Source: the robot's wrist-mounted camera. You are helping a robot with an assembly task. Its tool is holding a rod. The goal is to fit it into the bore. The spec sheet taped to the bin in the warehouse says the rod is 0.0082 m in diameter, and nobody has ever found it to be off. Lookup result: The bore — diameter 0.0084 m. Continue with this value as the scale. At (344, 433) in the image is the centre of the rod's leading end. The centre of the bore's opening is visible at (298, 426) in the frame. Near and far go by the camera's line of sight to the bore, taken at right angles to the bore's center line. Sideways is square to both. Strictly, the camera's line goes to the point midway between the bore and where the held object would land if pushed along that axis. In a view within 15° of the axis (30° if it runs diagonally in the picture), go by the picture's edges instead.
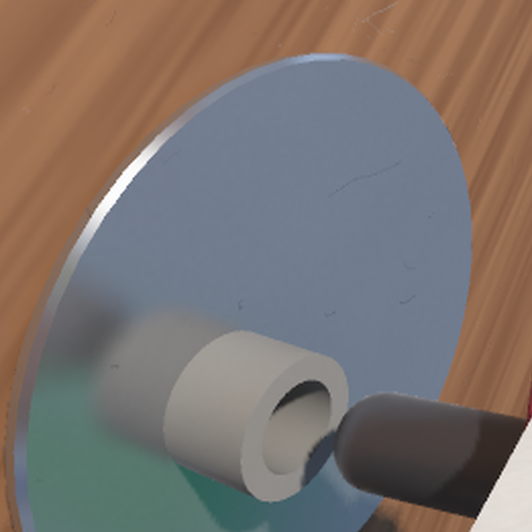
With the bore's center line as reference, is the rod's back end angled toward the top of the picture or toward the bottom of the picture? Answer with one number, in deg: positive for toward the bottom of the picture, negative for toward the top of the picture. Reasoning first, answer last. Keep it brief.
Tip at (344, 433)
10 mm back along its center line: (440, 454)
If it were straight, that would be at (433, 466)
The difference has a component of 13.4 px toward the top of the picture
At about 13.23 px/mm, that's 13.4 / 13.23 = 1.0 mm
Its back end leans asin(1.0 / 10) = 6° that way, so its tip points toward the bottom of the picture
Final answer: -6

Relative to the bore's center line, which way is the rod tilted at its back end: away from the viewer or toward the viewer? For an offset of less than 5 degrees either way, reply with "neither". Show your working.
Tip at (344, 433)
10 mm back along its center line: (440, 454)
If it were straight, that would be at (433, 466)
The difference has a component of 3.8 px away from the viewer
At about 6.16 px/mm, that's 3.8 / 6.16 = 0.6 mm
Its back end leans asin(0.6 / 10) = 3° that way, so its tip points toward the viewer
Final answer: neither

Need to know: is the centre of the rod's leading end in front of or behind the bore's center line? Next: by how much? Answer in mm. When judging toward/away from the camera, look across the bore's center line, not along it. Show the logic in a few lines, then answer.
Tip at (344, 433), bore at (298, 426)
Gap along the axis ≈ 6.3 mm
Pushed straight in, it lands at (293, 414)
Its miss has a component of 10.0 px toward the viewer
Scale that way ≈ 6.95 px/mm
Offset = 10.0 / 6.95 = 1.4 mm
Final answer: In front, 1.4 mm
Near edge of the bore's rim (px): (270, 416)
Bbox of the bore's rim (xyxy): [262, 380, 331, 474]
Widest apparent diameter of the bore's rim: 102 px
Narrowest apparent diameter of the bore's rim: 57 px
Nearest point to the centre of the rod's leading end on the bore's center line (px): (349, 445)
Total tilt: 7 degrees
